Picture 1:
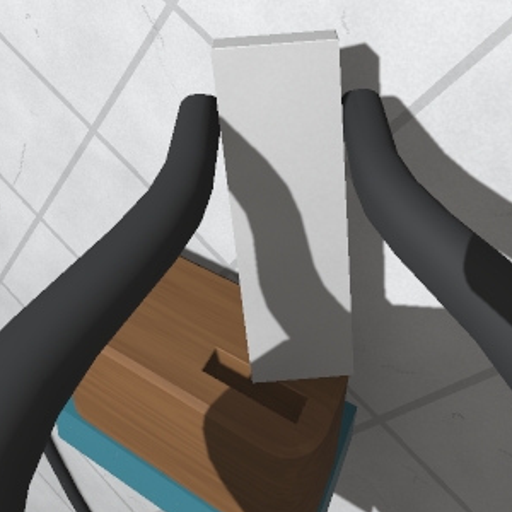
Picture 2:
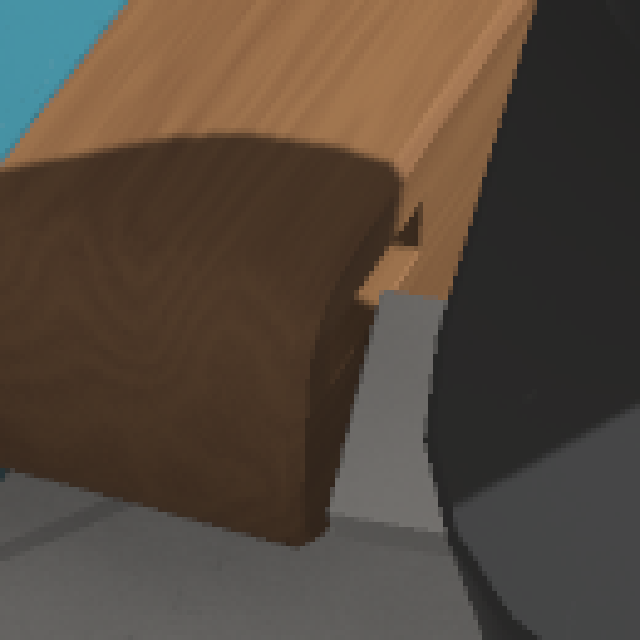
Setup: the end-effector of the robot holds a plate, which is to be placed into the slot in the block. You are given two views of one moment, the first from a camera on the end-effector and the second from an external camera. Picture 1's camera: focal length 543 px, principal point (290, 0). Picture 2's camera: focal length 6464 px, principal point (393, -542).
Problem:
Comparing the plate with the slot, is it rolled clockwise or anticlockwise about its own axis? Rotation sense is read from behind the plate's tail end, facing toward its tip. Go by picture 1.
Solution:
Anticlockwise

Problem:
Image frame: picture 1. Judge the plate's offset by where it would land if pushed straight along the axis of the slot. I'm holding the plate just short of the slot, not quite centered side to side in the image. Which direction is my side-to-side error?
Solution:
Rightward.

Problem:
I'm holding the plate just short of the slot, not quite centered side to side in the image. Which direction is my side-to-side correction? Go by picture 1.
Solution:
Leftward.

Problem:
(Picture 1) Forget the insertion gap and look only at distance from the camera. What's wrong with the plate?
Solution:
Too far from the camera.

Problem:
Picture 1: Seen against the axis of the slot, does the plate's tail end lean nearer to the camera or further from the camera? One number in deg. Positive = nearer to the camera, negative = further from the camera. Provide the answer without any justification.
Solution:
-4

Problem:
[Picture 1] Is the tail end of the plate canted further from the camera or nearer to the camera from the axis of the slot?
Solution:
Further

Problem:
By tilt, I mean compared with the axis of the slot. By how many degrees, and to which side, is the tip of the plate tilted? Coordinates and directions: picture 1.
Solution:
8° to the right

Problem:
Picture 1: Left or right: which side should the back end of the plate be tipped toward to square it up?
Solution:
Right

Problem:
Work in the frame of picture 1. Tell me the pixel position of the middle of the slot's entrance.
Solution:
(253, 383)

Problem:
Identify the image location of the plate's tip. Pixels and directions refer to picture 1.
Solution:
(302, 368)

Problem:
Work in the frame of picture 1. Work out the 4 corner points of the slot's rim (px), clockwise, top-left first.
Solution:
(216, 347), (307, 397), (296, 422), (202, 369)

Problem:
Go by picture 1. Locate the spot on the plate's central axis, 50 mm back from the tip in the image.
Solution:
(287, 187)

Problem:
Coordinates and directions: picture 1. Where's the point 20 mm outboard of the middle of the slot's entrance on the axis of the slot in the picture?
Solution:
(257, 322)

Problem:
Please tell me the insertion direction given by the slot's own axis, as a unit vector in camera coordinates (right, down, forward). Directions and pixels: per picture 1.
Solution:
[-0.06, 0.92, 0.39]

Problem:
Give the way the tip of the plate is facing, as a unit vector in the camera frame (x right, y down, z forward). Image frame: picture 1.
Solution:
[0.07, 0.95, 0.32]

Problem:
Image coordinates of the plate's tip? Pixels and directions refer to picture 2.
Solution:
(356, 411)

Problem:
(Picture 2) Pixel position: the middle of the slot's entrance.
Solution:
(376, 292)

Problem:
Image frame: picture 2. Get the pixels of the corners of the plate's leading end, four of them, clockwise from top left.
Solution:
(381, 289), (384, 313), (330, 535), (326, 512)

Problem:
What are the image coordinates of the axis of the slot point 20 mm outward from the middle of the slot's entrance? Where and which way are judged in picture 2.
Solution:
(578, 345)

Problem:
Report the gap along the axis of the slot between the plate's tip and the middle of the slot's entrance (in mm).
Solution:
1.8 mm

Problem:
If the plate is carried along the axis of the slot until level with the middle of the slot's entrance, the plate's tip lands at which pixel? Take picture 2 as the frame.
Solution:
(338, 407)

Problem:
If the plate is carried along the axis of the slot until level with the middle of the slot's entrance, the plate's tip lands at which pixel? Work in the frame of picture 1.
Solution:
(302, 373)
